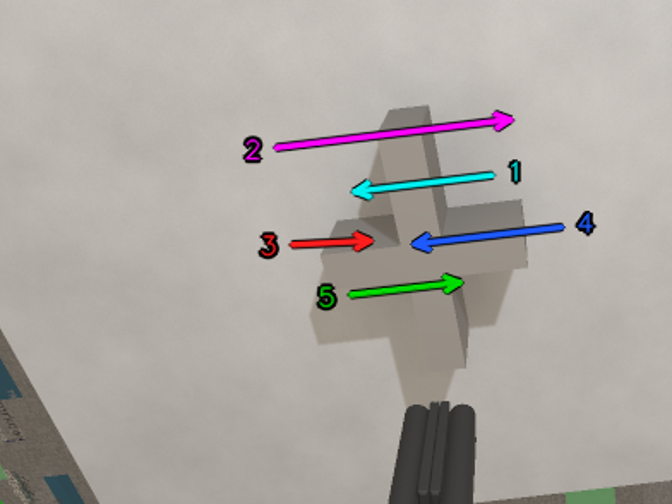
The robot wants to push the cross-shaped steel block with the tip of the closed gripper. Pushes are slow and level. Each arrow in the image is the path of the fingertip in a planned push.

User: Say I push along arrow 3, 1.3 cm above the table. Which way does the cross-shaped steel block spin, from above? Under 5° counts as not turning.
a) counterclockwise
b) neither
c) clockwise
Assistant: b

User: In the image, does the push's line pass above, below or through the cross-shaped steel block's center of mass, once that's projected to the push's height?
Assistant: Through it

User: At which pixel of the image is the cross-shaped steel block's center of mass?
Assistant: (428, 243)
